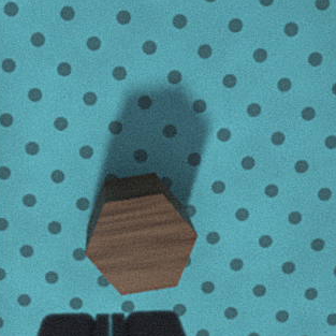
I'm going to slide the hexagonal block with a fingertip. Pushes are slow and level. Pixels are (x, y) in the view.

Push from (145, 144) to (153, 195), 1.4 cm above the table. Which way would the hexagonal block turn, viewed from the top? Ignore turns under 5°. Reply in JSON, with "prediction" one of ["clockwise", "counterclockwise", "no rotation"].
{"prediction": "clockwise"}

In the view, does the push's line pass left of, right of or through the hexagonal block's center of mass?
Right of it

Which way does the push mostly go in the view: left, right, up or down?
down
